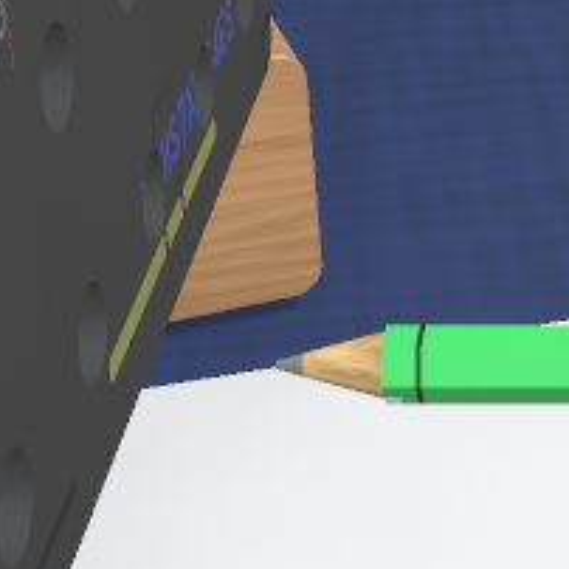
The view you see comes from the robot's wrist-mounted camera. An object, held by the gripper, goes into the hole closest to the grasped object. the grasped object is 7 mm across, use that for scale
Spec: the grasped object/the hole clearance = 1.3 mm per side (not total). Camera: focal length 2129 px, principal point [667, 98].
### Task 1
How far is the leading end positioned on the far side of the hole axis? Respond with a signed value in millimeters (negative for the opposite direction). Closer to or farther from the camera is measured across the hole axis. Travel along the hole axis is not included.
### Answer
-5.5
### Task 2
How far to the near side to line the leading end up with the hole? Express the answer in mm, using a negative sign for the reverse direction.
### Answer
-5.5
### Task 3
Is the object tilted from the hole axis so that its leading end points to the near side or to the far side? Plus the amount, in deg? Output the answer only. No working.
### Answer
0°
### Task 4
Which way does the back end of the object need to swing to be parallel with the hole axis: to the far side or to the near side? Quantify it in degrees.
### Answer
0°
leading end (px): [276, 364]
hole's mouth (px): [92, 333]
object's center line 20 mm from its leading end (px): [501, 364]
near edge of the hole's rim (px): [78, 333]
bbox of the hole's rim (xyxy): [78, 281, 106, 386]
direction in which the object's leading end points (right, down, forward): [-1.00, 0.00, 0.00]
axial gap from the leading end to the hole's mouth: 17.9 mm
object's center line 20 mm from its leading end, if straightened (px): [501, 364]
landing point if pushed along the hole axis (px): [75, 364]
